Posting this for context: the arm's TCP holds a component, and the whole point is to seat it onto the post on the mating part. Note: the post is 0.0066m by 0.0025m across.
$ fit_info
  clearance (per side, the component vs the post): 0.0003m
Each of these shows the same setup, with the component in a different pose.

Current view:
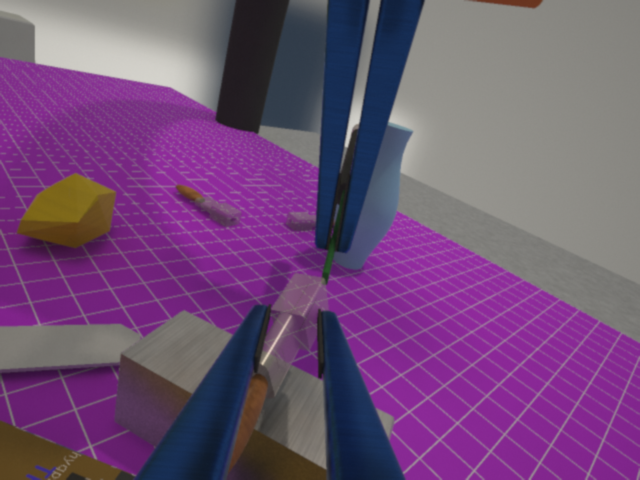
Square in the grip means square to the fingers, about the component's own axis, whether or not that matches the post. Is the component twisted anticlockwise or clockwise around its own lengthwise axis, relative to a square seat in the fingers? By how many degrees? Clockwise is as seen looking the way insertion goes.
Anticlockwise, 13°

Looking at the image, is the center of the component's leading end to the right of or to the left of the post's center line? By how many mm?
Left, 3 mm

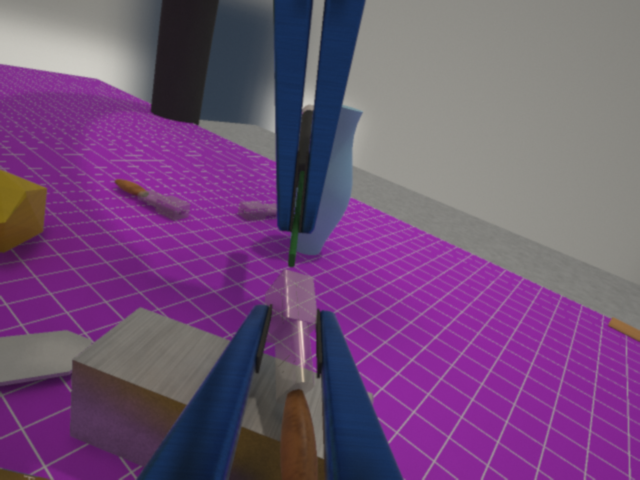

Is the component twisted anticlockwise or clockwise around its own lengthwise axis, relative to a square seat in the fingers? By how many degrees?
Clockwise, 25°

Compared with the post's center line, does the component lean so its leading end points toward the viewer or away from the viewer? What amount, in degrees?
Toward, 8°

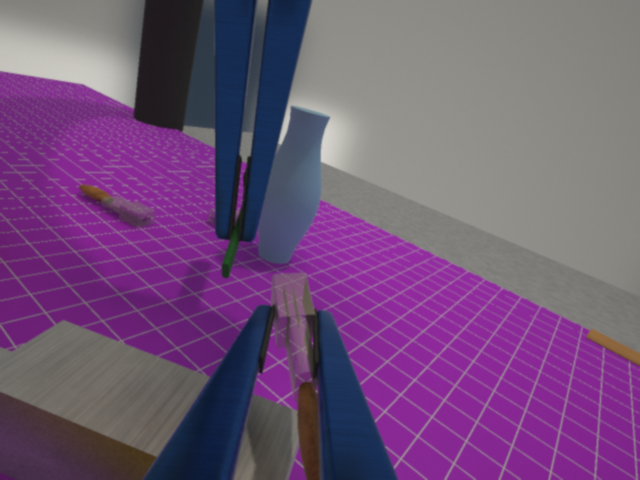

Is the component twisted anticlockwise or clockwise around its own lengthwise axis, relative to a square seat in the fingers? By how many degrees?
0°

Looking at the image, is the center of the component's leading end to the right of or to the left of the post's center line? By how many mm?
Right, 22 mm

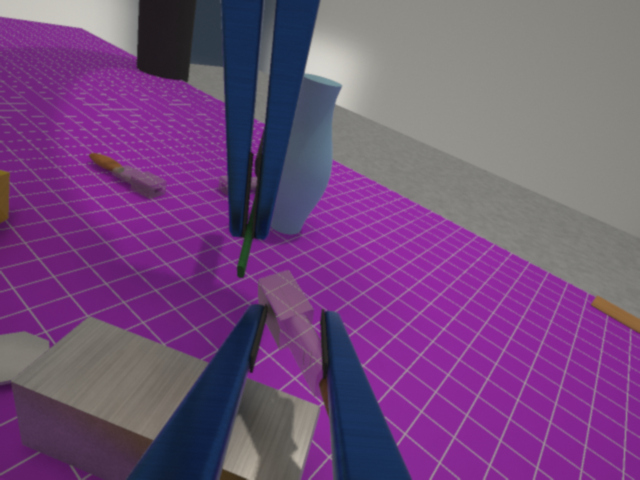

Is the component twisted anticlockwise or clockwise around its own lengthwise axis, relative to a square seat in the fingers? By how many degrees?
Anticlockwise, 1°

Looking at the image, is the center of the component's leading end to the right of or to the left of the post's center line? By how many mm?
Right, 12 mm

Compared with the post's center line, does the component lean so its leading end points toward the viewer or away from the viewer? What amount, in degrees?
Away, 10°

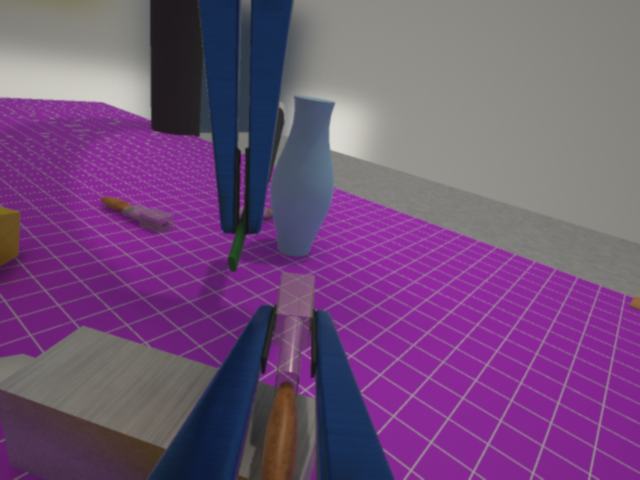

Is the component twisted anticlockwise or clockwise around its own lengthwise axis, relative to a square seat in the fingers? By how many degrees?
Clockwise, 1°

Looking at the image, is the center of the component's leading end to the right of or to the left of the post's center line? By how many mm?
Right, 23 mm

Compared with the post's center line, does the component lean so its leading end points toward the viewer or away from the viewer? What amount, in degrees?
0°
